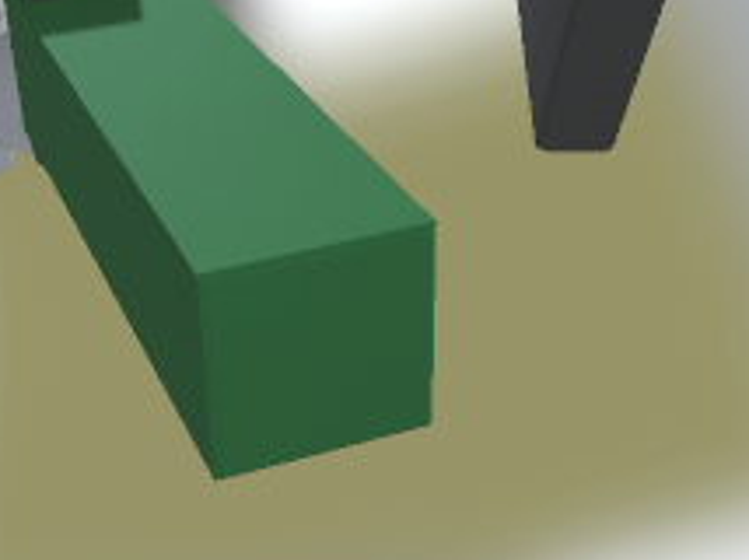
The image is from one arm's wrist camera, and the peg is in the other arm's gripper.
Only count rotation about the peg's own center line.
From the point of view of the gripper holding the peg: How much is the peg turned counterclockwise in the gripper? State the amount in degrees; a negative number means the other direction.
7
